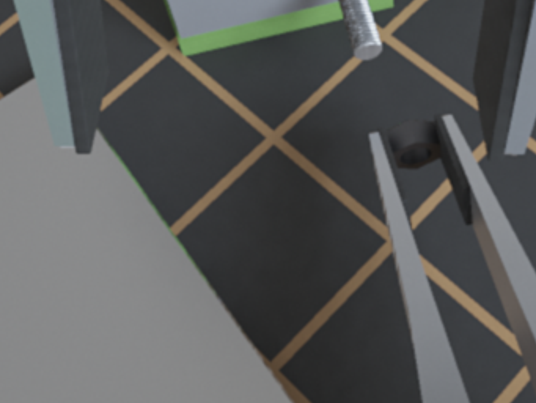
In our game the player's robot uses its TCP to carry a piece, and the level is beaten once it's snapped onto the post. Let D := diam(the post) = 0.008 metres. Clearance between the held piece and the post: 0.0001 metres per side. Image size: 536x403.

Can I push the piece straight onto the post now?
Not yet. Swing the piece's tail end 3° to the right, pivoting on its leading end. Move the piece 0.004 m to the left and 0.002 m nearer to the camera. Then guide it straight on.
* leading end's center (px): x=409, y=132
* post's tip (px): x=368, y=52
